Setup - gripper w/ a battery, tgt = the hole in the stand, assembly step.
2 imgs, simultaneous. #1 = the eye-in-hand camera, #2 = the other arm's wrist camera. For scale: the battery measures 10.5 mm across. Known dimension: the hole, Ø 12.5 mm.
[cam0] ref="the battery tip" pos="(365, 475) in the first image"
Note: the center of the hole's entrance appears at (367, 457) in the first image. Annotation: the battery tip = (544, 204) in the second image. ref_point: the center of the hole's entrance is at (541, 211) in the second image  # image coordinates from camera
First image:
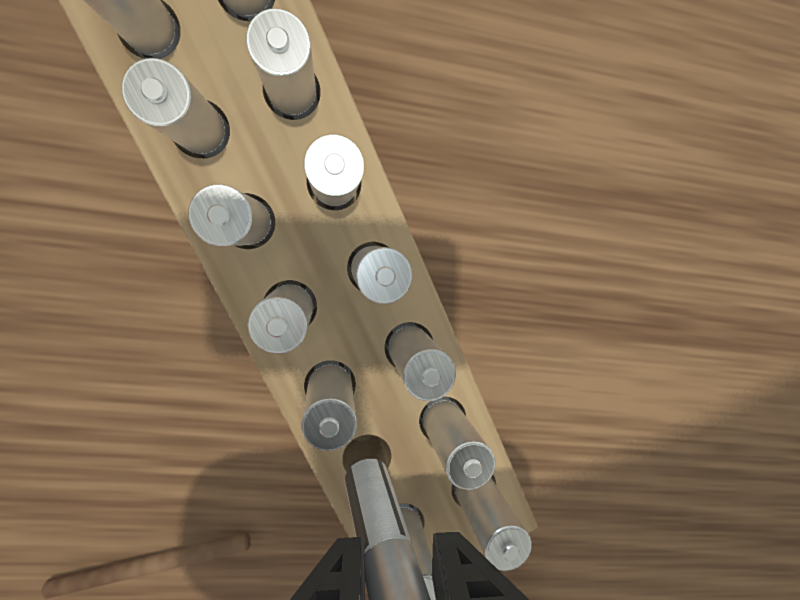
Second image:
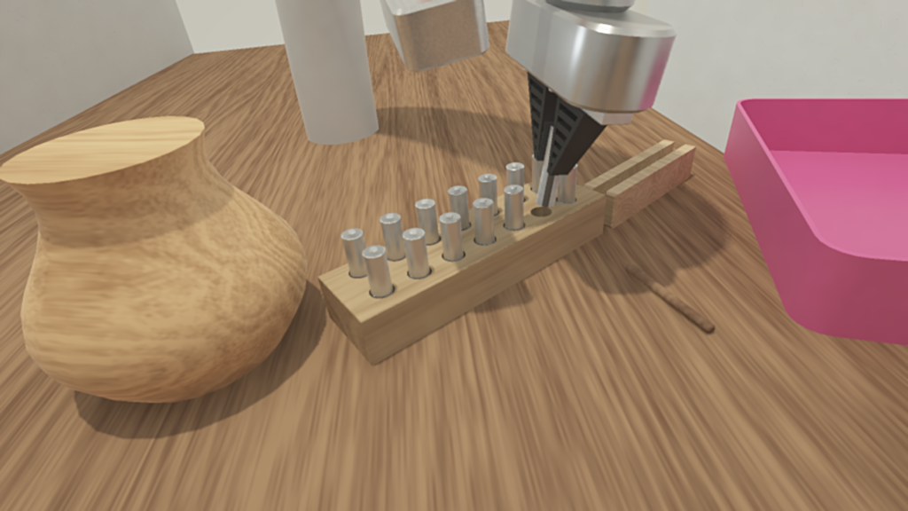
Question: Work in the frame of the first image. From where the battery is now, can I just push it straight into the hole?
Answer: Not yet. Tilt the battery's rear end 5° to the left and 14° toward the viewer, pivoting on its tip. Shift the battery 1 mm to the right and 2 mm toward the viewer. Then guide it straight in.
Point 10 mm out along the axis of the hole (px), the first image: (370, 480)
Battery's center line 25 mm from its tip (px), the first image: (392, 574)
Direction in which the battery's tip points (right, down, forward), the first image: [-0.26, -0.36, 0.90]
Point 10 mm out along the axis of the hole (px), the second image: (541, 196)
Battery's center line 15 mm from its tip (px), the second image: (549, 179)
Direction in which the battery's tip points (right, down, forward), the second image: [-0.12, 0.91, 0.40]
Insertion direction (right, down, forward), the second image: [0.08, 0.83, 0.55]
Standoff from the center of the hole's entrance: 5 mm
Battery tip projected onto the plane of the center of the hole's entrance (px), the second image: (544, 211)
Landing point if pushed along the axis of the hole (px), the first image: (364, 464)
